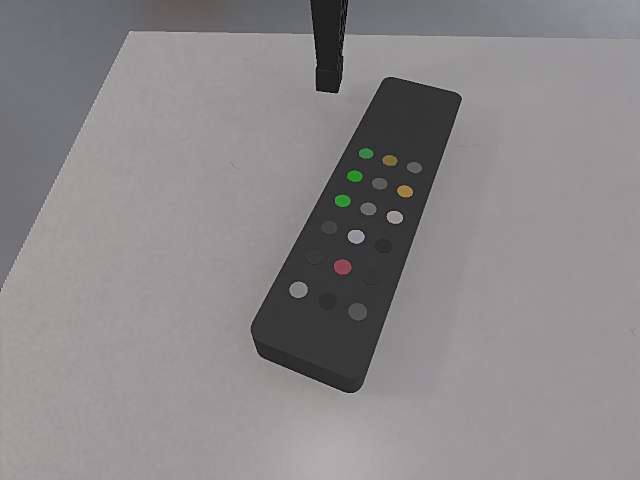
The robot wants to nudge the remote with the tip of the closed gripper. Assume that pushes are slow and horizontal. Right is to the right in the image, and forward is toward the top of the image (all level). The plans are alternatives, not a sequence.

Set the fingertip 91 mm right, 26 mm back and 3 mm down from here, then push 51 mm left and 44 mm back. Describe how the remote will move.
It slides, and turns counterclockwise by about 10° (seen from above).

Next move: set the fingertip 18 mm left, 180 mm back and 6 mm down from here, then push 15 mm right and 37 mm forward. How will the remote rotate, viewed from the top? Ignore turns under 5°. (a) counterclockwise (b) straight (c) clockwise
b

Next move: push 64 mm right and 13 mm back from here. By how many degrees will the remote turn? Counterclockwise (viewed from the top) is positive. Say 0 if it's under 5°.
-21

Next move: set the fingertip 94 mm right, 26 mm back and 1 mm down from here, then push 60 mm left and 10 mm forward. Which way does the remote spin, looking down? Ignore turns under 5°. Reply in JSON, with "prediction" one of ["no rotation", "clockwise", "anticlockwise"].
{"prediction": "anticlockwise"}

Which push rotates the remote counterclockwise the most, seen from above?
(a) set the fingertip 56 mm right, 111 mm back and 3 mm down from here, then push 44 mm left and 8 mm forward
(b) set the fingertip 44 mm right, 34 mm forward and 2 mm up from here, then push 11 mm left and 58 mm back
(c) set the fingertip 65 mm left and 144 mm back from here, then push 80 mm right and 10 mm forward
(c)

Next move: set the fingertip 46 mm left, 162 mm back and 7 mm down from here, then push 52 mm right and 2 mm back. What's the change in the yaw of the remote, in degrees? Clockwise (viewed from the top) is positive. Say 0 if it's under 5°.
-19

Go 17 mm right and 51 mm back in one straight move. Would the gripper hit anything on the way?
Yes.

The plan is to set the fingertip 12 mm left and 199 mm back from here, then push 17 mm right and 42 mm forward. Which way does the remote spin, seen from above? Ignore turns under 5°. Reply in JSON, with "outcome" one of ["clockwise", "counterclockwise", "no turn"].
{"outcome": "no turn"}

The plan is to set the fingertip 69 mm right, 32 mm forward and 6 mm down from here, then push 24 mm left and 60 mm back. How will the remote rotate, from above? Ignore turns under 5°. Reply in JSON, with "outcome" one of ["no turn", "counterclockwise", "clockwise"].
{"outcome": "no turn"}
